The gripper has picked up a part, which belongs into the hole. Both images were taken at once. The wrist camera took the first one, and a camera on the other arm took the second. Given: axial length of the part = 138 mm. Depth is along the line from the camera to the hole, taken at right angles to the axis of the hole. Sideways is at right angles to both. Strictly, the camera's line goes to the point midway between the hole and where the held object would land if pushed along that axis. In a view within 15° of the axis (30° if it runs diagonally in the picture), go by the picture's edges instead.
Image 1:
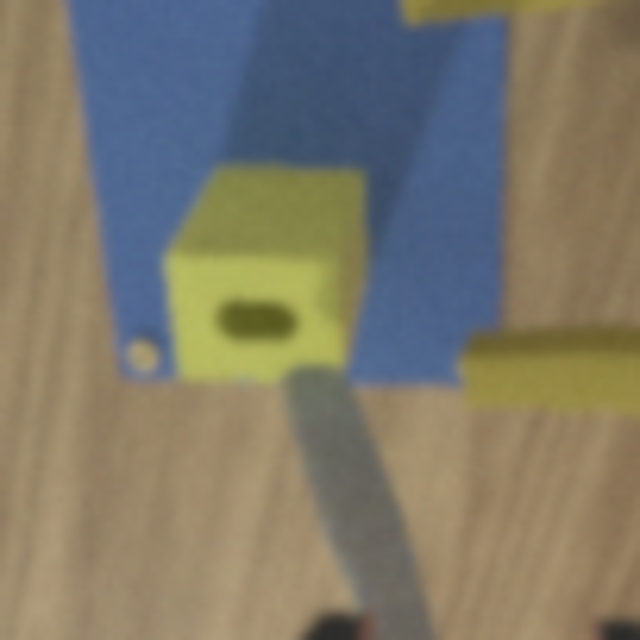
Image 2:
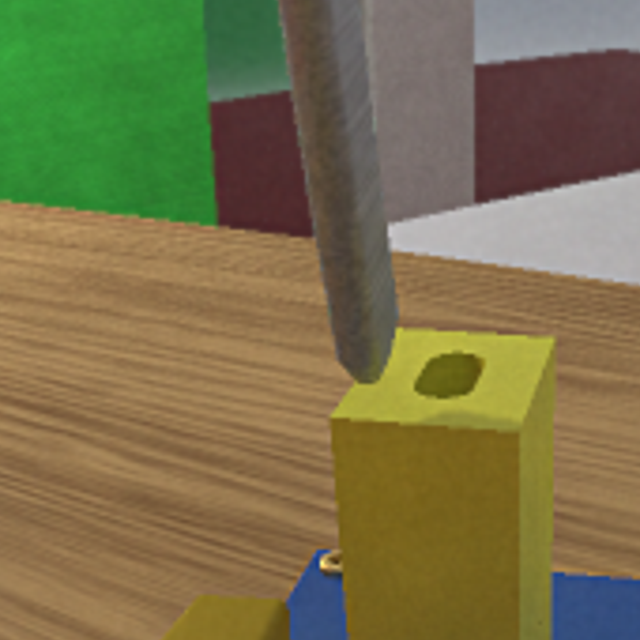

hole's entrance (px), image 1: [256, 321]
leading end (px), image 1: [310, 372]
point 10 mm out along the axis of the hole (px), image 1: [247, 345]
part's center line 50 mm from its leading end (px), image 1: [364, 525]
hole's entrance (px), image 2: [450, 374]
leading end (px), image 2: [372, 365]
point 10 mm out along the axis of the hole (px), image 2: [448, 292]
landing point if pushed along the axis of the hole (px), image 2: [374, 402]
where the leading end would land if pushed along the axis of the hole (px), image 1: [313, 361]
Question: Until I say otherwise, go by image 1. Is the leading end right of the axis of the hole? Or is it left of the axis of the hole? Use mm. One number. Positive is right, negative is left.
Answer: 10.6
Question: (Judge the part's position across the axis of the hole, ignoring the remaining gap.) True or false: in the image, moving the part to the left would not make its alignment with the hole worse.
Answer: True
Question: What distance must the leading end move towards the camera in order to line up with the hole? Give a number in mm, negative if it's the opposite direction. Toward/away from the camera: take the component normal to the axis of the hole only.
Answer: 3.0
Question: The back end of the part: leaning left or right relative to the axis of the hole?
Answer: right
